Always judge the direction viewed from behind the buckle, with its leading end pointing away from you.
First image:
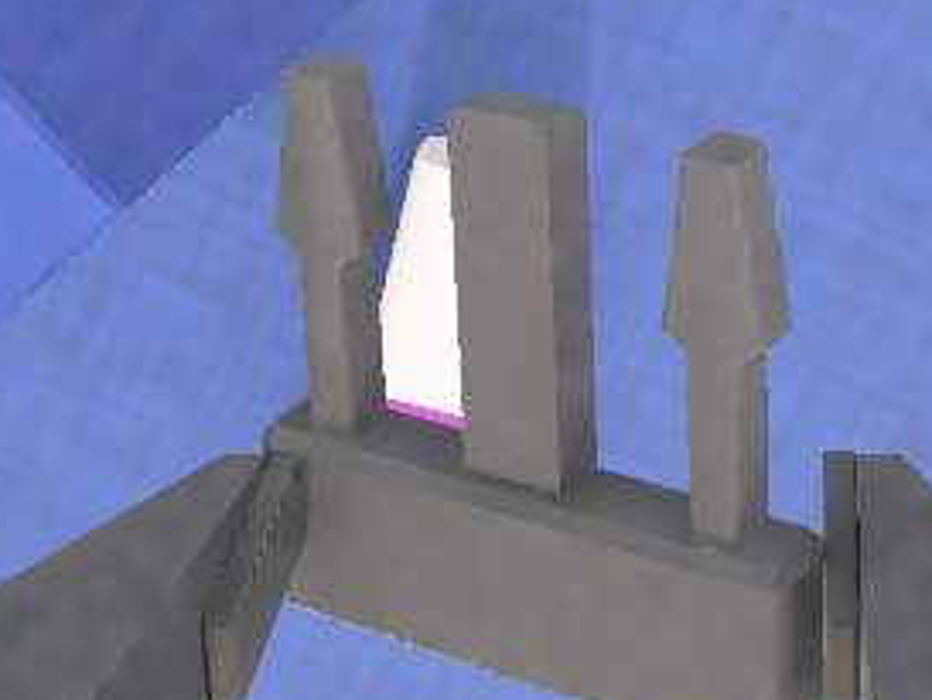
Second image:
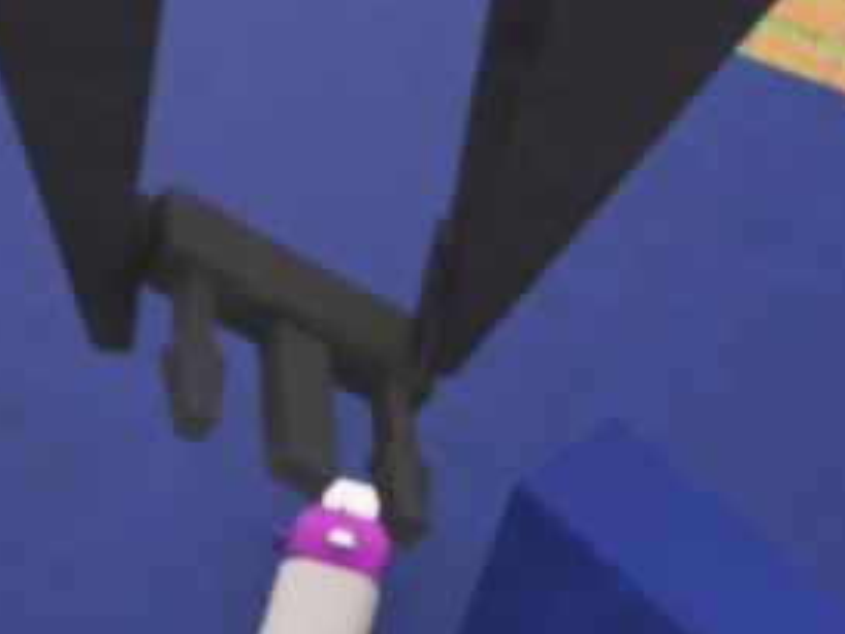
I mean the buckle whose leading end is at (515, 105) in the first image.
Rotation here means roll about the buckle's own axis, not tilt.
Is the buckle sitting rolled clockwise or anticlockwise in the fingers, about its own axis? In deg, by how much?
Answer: 28 degrees anticlockwise
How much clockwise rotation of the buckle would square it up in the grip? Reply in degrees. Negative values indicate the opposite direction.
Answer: +28
